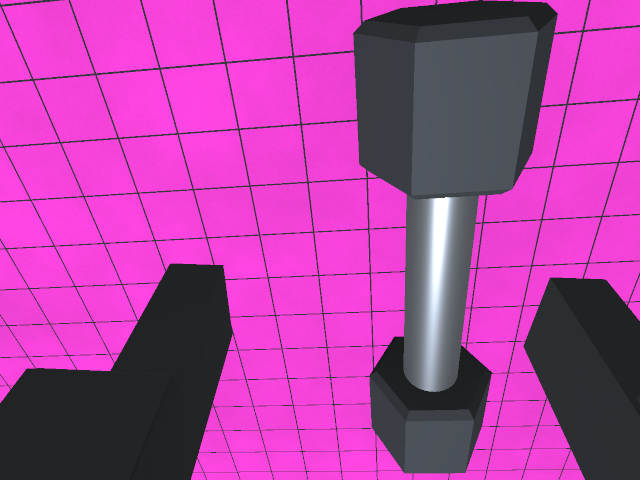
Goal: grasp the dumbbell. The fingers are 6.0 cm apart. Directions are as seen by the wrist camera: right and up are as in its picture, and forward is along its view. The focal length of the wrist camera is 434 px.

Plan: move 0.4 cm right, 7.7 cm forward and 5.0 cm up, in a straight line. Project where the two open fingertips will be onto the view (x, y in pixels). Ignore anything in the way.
[281, 137] and [443, 142]

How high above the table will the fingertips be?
0.3 cm

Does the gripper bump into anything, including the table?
Yes

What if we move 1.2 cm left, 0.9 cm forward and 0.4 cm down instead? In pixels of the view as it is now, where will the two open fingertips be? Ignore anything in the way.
[181, 312] and [457, 323]

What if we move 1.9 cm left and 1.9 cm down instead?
[131, 395] and [436, 409]
